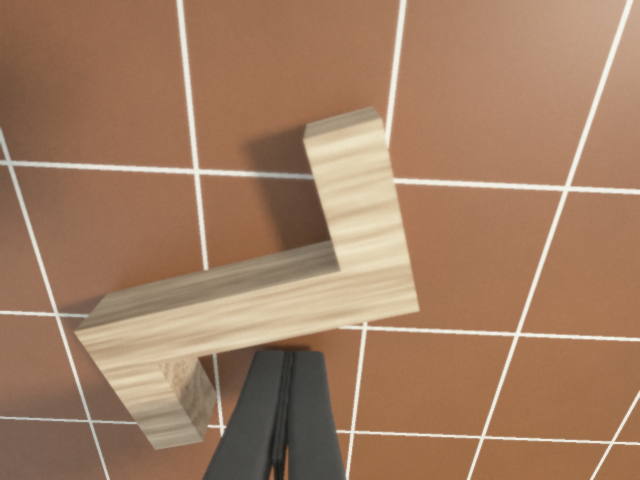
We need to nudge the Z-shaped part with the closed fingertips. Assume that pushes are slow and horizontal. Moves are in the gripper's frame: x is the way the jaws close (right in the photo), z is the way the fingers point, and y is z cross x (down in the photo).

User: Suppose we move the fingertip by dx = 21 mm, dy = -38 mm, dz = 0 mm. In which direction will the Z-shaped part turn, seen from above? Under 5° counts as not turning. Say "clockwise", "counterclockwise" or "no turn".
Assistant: counterclockwise

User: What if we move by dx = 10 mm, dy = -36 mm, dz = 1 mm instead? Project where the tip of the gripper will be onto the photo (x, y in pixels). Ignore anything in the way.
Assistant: (324, 267)
